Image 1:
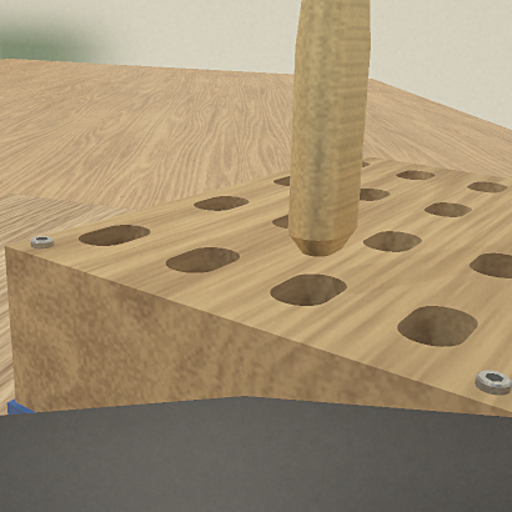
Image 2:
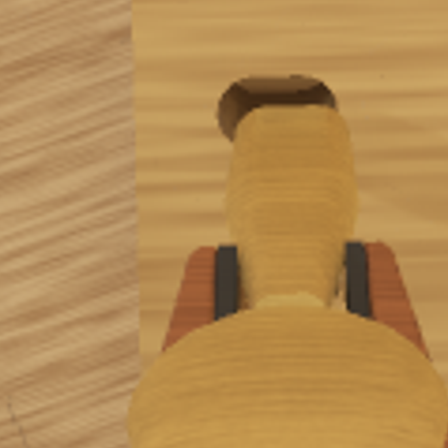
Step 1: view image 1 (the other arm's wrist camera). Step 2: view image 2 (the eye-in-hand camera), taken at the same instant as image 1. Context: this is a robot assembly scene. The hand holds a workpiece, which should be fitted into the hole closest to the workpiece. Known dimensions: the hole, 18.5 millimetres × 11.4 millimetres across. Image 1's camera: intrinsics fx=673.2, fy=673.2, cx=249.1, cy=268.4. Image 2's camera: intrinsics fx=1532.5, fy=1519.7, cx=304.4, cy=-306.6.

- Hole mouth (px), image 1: (309, 288)
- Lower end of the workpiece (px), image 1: (322, 249)
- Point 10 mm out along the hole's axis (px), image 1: (313, 239)
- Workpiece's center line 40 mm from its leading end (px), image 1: (334, 26)
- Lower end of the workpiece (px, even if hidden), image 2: (292, 132)
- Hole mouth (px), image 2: (277, 113)
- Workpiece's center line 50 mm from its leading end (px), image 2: (291, 241)
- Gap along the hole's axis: 7.7 mm
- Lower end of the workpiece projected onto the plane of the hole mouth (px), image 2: (292, 118)
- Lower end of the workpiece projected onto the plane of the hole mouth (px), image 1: (318, 286)
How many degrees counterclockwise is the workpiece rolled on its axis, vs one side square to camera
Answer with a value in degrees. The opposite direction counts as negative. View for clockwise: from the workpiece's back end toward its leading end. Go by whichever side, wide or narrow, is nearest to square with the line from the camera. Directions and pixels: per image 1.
-26.8
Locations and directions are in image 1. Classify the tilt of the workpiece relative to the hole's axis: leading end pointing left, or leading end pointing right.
Right
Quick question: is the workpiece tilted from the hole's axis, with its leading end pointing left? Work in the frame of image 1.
No
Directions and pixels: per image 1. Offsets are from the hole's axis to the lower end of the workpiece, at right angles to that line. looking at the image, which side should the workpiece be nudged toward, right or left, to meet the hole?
left
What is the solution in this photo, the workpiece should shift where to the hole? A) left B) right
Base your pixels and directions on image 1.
A
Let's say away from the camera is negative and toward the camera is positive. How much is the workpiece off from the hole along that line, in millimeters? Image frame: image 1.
-1.6 mm
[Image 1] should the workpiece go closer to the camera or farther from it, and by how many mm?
closer to the camera, 1.6 mm
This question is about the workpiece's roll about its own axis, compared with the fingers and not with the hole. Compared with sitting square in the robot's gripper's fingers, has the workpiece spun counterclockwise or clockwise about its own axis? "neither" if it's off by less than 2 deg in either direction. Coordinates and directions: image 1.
neither
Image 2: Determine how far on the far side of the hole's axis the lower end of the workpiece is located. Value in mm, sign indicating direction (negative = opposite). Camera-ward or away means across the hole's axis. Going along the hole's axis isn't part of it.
0.8
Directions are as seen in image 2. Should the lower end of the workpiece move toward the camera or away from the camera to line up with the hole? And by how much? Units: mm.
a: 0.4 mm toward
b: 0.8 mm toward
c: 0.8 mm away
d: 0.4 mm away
b
